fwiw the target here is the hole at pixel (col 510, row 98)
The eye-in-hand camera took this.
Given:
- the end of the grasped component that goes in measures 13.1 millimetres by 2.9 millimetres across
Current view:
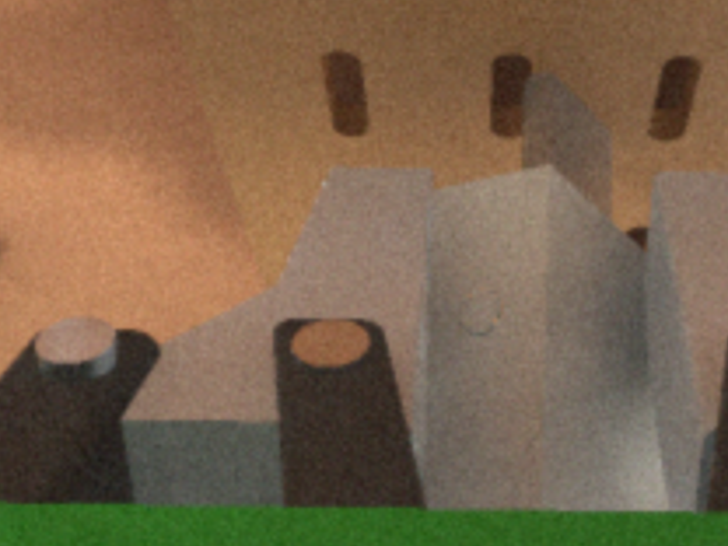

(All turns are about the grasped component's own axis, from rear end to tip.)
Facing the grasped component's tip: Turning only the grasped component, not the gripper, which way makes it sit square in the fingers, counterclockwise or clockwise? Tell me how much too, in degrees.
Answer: counterclockwise, 30.2 deg
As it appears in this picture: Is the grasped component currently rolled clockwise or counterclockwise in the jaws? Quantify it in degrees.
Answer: counterclockwise, 30.2 deg
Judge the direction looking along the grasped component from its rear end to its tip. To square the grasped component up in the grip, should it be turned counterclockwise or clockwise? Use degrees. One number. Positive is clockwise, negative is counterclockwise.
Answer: 30.2
